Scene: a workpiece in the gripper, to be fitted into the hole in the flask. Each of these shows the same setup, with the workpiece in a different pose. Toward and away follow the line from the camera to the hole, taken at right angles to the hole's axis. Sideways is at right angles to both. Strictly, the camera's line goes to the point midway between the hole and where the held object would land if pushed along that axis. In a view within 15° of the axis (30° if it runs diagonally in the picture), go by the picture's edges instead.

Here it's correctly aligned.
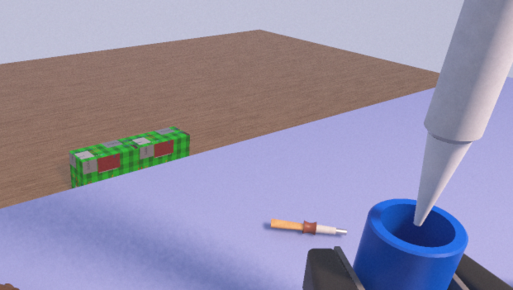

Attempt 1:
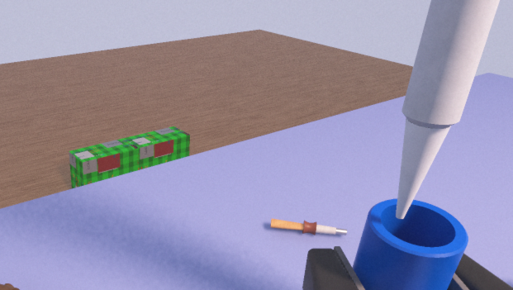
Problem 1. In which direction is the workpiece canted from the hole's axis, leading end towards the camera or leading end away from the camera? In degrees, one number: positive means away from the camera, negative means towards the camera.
-5

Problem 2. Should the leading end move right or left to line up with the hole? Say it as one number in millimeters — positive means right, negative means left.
3

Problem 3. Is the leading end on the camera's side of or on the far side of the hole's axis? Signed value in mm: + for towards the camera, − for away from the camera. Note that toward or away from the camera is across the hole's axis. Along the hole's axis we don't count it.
2

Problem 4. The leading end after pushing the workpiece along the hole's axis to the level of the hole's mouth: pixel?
[396, 225]

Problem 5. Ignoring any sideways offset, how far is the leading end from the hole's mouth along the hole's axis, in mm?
2 mm

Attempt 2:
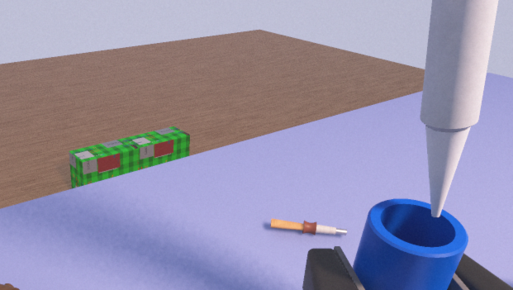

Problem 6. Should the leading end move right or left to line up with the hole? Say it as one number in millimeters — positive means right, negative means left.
-2

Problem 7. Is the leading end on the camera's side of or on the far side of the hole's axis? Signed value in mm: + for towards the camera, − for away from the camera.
-4

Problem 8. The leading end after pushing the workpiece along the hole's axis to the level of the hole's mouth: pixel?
[435, 216]

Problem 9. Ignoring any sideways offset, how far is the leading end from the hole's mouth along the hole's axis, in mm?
0 mm
